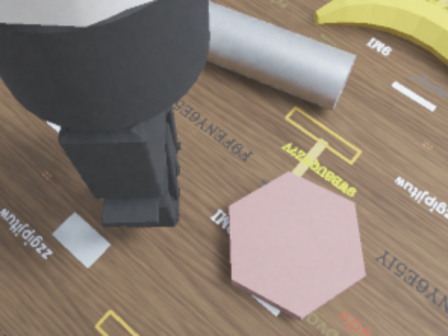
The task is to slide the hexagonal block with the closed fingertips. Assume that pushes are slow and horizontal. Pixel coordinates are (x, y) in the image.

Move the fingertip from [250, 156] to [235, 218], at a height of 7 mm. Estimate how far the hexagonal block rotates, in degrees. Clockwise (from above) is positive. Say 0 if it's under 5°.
-24
